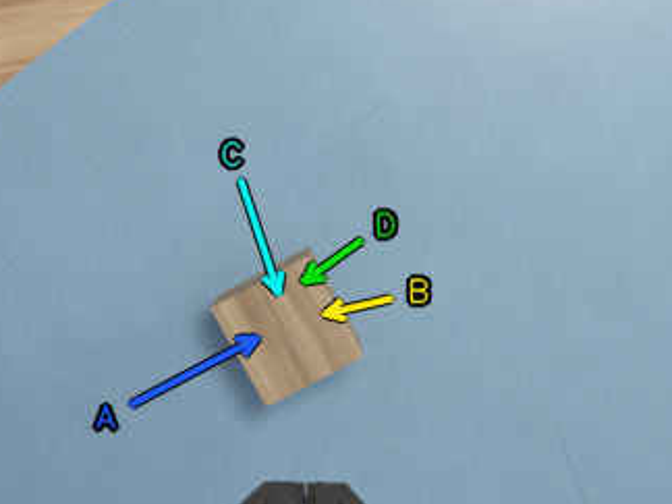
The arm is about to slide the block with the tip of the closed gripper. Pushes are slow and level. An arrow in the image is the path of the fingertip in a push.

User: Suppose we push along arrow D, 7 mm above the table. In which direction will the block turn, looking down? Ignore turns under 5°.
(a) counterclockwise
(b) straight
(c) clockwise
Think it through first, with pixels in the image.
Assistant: The push goes from (360, 241) to (304, 281).
In the image, it goes mostly left.
The center of mass is at (288, 325).
The push's line passes above the center of mass.
Pushing left, above the center of mass, turns it counterclockwise.
Answer: a
